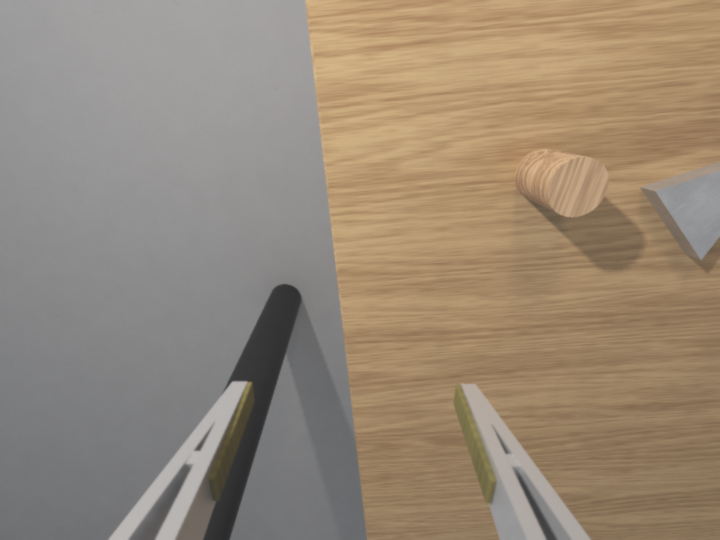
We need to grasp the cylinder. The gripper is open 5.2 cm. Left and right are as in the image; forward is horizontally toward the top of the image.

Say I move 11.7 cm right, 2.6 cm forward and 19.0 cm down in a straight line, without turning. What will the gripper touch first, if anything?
The cylinder
